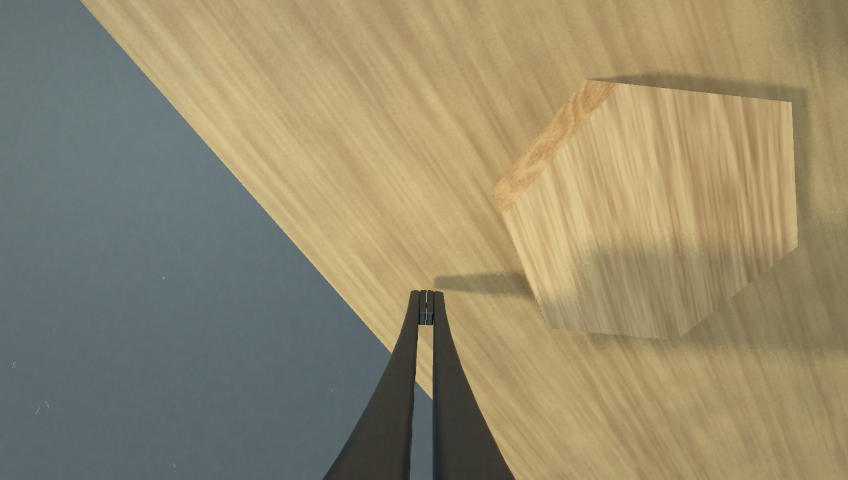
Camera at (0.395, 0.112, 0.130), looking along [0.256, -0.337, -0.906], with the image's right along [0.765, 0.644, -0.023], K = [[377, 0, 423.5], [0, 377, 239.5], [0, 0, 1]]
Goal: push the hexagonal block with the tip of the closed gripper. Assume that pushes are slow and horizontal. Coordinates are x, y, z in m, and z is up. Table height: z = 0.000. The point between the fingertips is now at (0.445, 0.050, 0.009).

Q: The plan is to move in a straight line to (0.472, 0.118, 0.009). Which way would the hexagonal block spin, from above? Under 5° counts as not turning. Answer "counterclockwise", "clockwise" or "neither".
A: neither
